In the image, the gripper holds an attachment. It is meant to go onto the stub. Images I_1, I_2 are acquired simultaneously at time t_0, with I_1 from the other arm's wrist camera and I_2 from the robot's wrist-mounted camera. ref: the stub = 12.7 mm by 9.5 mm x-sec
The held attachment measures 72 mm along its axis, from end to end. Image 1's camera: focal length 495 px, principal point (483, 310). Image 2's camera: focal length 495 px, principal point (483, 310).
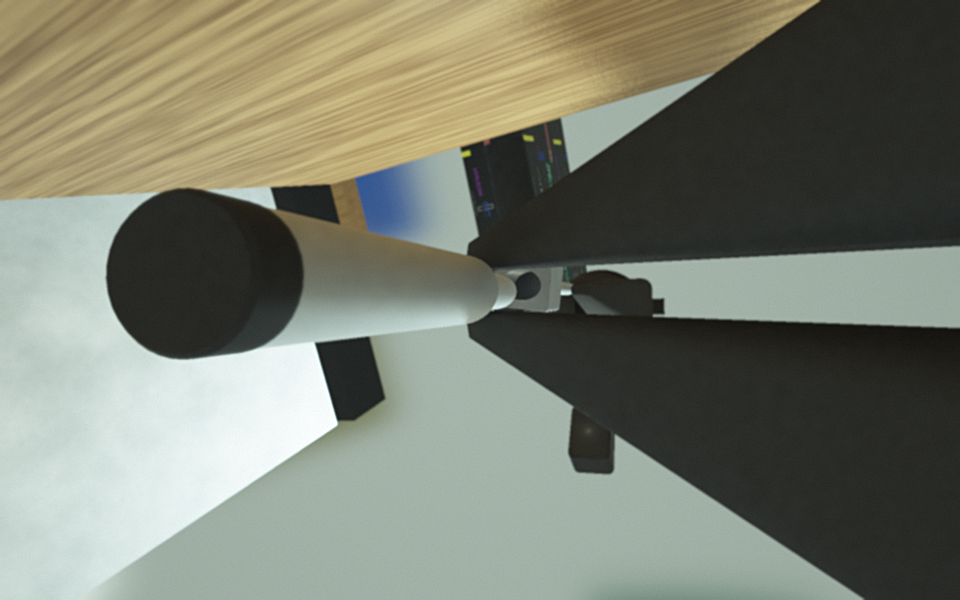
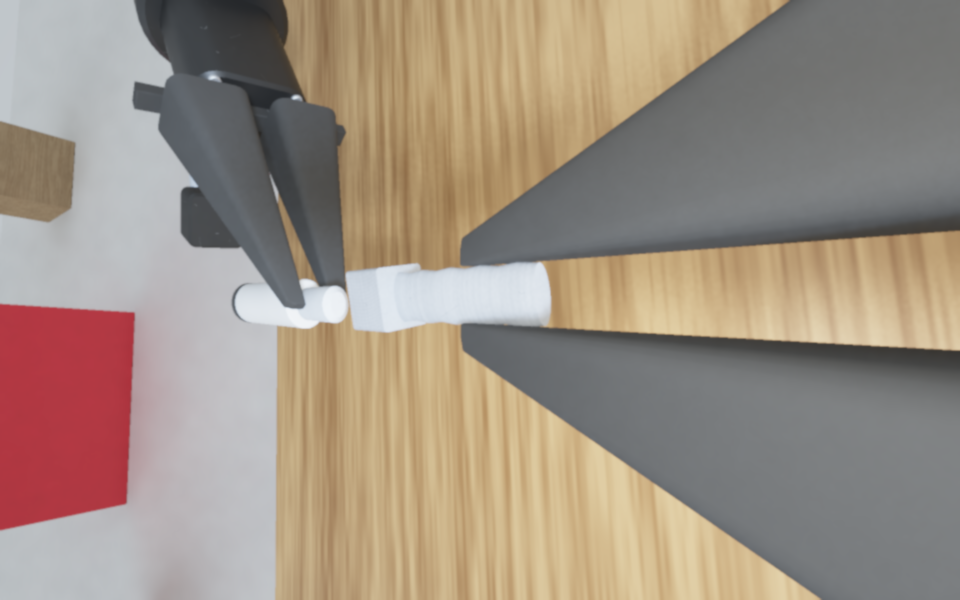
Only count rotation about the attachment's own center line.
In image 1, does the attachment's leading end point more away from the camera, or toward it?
Toward

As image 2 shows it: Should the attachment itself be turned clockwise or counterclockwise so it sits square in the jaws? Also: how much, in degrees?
8° clockwise
